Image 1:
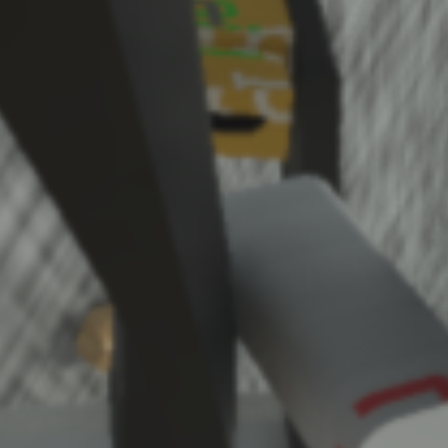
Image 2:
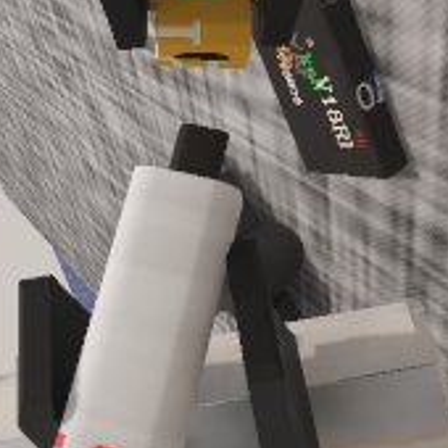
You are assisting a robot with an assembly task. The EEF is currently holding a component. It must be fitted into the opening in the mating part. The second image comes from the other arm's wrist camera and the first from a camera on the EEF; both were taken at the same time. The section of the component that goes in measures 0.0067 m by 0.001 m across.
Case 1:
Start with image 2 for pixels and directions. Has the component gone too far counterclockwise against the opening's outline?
Yes
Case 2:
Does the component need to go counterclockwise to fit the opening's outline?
No
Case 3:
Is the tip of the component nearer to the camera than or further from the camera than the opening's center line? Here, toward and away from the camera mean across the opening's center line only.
nearer
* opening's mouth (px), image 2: (202, 56)
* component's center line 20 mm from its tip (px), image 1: (317, 309)
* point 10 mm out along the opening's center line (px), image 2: (203, 123)
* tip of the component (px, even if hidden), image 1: (239, 202)
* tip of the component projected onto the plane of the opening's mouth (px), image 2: (204, 48)
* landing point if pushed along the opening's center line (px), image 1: (227, 145)
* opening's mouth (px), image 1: (228, 123)
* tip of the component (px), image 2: (205, 127)
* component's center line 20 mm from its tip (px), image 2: (166, 276)
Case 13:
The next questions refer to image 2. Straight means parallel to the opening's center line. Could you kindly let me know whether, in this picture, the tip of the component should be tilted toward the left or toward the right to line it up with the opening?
The tip should be tilted toward the left.
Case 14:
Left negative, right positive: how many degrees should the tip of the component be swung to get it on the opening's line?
-15°
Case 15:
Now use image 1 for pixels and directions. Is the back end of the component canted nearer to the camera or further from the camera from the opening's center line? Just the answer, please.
further
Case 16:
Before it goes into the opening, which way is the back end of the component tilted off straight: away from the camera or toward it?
The back end is tilted 2° away from the camera.
